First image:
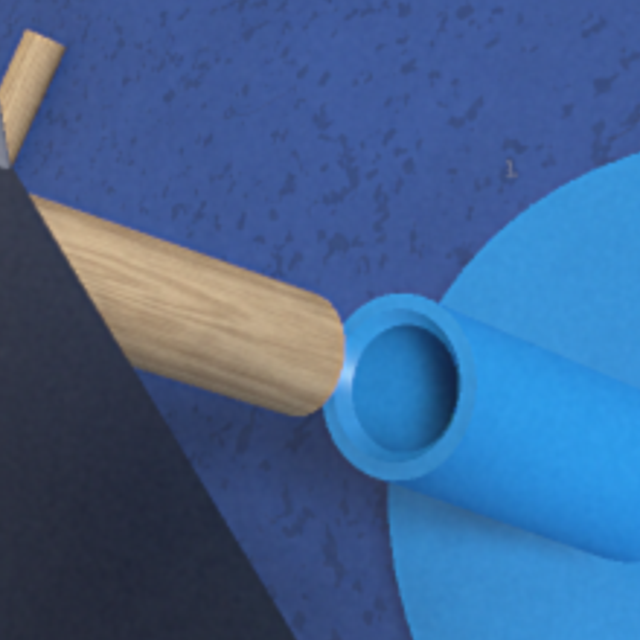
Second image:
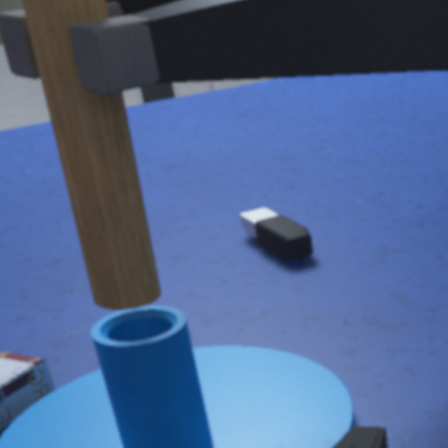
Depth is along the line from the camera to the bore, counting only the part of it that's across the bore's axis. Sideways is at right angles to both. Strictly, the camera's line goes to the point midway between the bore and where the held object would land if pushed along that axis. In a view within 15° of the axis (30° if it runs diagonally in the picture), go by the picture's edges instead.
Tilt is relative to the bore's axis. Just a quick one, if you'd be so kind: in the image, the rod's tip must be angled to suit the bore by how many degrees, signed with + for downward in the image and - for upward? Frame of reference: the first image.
+2°
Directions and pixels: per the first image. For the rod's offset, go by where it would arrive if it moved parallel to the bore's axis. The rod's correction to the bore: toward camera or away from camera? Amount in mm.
Toward camera, 5.6 mm.
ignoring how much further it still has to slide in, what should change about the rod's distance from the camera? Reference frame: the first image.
make it closer
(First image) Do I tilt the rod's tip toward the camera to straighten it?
No.
